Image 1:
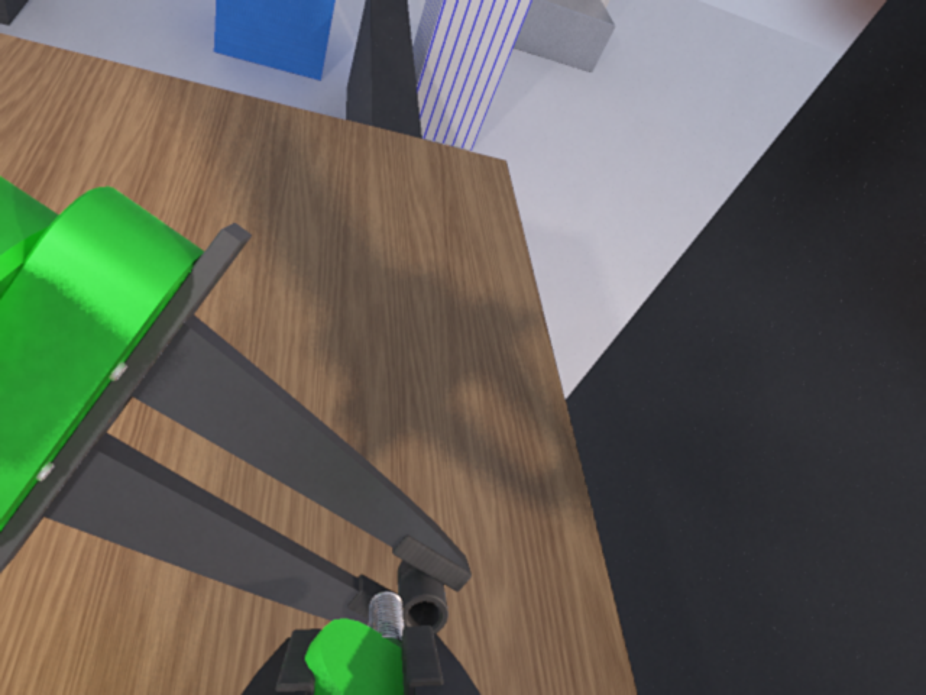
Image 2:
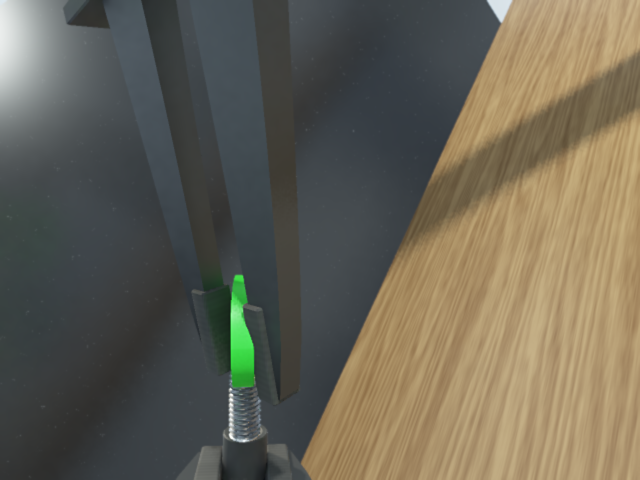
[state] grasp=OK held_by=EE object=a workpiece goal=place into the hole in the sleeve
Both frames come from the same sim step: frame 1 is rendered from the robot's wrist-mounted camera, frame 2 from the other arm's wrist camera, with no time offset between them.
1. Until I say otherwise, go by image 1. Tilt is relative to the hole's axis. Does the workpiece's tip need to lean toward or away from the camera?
It needs to lean toward the camera.
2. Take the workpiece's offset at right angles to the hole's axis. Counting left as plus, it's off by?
11.3 mm
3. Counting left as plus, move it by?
-11.3 mm
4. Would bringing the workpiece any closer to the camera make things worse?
Yes
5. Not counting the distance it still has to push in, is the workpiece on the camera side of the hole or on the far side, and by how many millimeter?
On the camera side, 9.9 mm.
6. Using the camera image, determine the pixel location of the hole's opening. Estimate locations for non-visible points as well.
(423, 617)
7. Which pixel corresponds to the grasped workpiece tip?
(385, 605)
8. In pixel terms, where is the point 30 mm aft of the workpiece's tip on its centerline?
(387, 677)
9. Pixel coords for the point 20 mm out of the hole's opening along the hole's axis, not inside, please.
(428, 664)
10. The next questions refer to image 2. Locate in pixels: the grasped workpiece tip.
(245, 434)
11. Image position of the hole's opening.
(245, 431)
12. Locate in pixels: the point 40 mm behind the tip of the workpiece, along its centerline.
(244, 311)
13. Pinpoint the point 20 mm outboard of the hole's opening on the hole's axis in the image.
(248, 375)
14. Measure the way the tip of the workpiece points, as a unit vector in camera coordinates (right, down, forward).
[-0.01, 1.00, 0.06]
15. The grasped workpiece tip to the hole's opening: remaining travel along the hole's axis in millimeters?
6.1 mm
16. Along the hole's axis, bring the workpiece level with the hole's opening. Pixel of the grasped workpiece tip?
(244, 453)
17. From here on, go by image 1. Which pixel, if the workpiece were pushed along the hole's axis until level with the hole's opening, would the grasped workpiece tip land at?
(385, 593)
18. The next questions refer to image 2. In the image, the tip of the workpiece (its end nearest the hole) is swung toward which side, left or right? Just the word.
right
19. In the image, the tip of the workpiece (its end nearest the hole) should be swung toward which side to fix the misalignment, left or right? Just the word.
left
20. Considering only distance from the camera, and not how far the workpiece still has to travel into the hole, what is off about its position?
It is too close to the camera
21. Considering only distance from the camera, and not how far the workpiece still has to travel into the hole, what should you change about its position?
Move it farther from the camera
